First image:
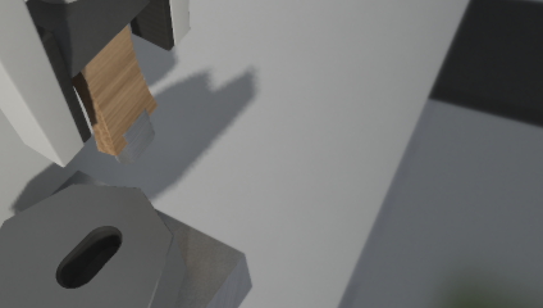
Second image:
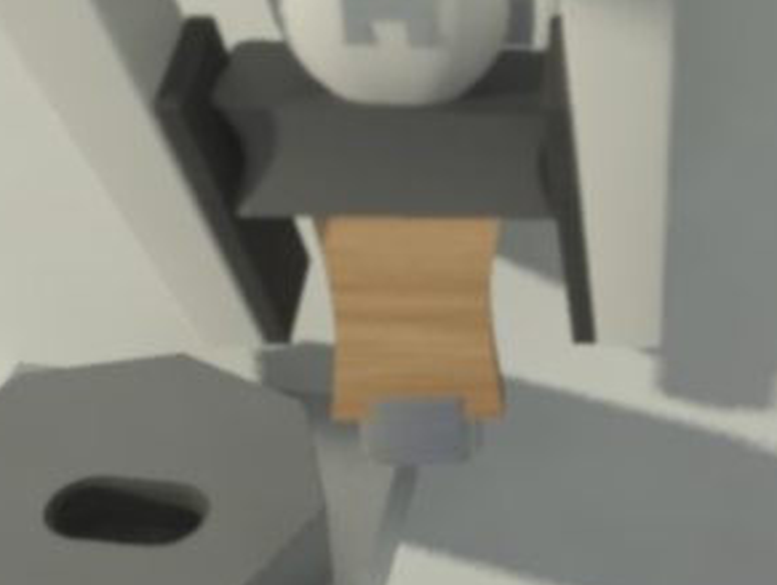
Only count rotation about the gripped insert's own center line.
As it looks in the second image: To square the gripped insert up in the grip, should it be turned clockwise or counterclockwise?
Clockwise

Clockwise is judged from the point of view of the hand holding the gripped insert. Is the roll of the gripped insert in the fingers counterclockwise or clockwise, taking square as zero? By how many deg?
Counterclockwise, 7.4 deg

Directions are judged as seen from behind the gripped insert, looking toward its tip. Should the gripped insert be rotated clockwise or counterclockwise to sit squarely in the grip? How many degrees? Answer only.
Clockwise, 7.4 deg
